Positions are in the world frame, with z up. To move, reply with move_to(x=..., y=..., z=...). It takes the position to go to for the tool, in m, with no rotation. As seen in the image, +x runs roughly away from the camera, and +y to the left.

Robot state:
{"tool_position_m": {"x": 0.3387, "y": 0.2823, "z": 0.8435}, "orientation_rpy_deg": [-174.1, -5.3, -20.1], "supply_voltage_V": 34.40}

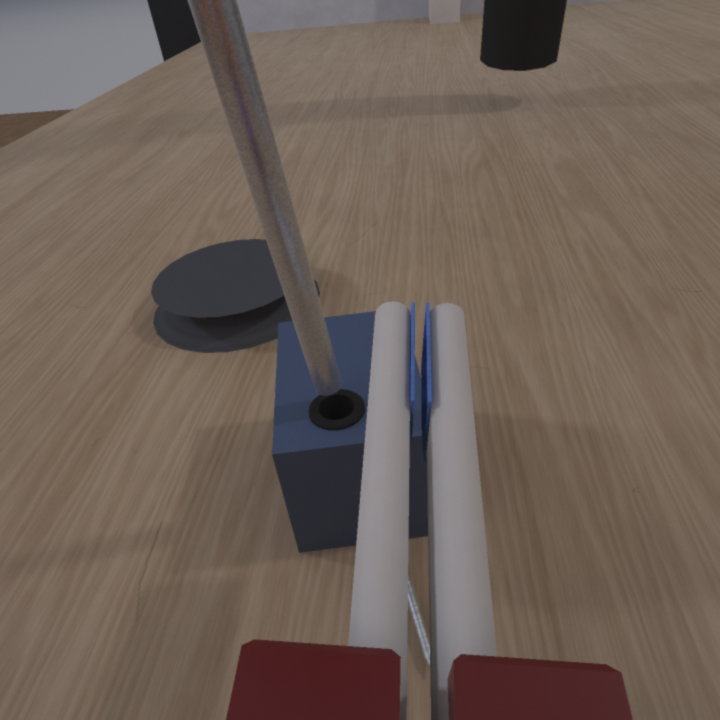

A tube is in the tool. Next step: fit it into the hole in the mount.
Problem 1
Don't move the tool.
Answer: move_to(x=0.3387, y=0.2823, z=0.8435)
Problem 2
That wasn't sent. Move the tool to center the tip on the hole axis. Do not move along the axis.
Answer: move_to(x=0.3369, y=0.2808, z=0.8435)
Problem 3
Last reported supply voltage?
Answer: 34.40 V
